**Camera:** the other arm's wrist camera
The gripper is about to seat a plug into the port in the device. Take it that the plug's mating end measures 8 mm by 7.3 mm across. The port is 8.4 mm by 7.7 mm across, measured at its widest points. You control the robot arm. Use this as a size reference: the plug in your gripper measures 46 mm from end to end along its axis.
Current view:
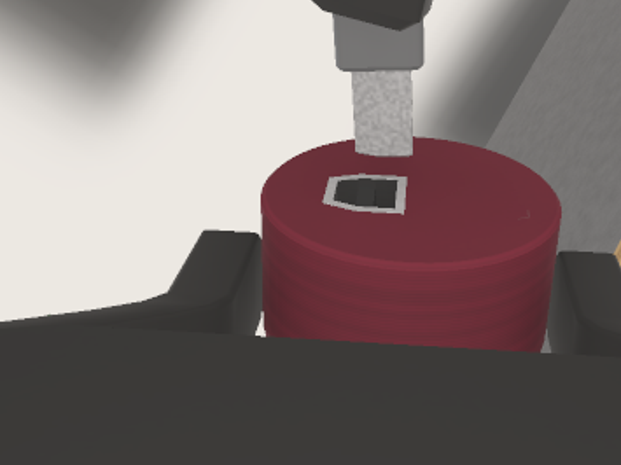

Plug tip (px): [384, 144]
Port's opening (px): [365, 192]
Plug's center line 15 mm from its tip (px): [380, 33]
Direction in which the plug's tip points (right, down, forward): [0.02, 0.90, 0.44]
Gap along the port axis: 4.1 mm
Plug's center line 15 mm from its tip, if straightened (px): [389, 32]
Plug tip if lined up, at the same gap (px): [366, 162]
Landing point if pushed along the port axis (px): [383, 172]
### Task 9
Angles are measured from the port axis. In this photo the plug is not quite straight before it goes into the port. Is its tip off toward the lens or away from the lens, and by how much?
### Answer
Away from the lens, 3°
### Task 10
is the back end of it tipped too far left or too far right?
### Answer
left
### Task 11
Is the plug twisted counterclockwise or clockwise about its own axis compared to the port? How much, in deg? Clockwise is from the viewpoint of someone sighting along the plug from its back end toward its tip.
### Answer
Counterclockwise, 1°
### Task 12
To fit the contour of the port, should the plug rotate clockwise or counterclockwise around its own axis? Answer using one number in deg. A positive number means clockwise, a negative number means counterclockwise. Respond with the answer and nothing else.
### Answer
1
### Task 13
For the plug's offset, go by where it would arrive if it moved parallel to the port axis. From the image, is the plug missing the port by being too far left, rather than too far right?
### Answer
No
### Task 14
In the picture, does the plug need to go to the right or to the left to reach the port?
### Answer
It needs to go to the left.
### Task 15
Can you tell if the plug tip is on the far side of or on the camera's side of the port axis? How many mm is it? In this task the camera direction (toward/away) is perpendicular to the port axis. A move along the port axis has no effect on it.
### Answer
Far side, 6.4 mm
